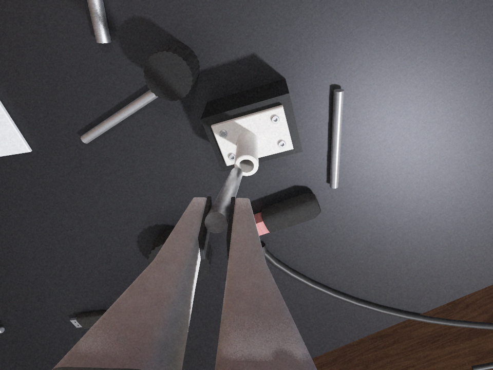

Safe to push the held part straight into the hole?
No. Tilt the held part's back end 3° right and 21° away from the camera, pivoting on its tip. Move the held part 4.4 mm right and 3.9 mm towards the camera. Then push it straight in.
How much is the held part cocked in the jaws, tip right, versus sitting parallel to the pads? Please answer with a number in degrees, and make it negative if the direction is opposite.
1
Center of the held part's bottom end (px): [236, 173]
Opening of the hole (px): [246, 166]
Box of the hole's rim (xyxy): [238, 159, 253, 172]
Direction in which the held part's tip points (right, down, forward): [0.04, -0.23, 0.97]
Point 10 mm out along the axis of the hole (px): [245, 177]
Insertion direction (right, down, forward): [0.03, -0.56, 0.82]
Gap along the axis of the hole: 1.3 mm
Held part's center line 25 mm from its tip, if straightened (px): [233, 204]
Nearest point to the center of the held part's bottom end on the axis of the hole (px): [246, 167]
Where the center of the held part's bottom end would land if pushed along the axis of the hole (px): [236, 172]
